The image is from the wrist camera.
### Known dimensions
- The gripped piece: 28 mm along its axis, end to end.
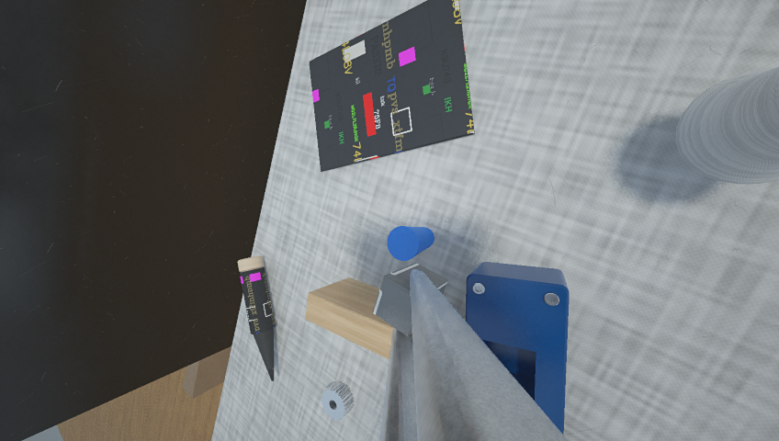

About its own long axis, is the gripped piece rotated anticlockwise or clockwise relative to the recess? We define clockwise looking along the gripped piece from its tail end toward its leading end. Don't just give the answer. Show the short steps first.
Across its leading end, its midline runs from (412, 279) to (441, 294)
Matched to the recess, that would run from (412, 284) to (441, 289)
So it's rolled about 19° clockwise
Final answer: clockwise

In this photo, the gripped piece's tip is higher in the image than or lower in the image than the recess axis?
higher

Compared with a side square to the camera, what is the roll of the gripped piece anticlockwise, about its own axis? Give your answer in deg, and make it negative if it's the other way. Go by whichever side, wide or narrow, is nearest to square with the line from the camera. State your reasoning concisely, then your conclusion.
Across its leading end, its midline runs from (412, 279) to (441, 294)
Square to the camera, that would run from (417, 272) to (435, 301)
So it's rolled about 34° anticlockwise
Final answer: 34

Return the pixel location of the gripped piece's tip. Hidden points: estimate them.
(426, 286)

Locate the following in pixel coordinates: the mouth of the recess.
(507, 369)

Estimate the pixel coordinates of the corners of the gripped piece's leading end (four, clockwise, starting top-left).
(417, 265), (446, 280), (435, 308), (408, 292)

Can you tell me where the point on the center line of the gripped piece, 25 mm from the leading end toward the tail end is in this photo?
(398, 304)

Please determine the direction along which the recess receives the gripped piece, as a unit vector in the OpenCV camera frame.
[0.49, -0.04, 0.87]

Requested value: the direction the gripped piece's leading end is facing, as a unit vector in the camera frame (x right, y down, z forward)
[0.54, -0.05, 0.84]

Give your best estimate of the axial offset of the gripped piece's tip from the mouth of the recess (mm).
4.2 mm

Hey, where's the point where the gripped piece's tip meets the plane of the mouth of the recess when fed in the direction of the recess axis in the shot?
(429, 284)

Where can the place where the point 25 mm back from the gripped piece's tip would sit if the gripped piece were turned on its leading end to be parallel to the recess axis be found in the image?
(401, 303)

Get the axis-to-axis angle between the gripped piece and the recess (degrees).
4°
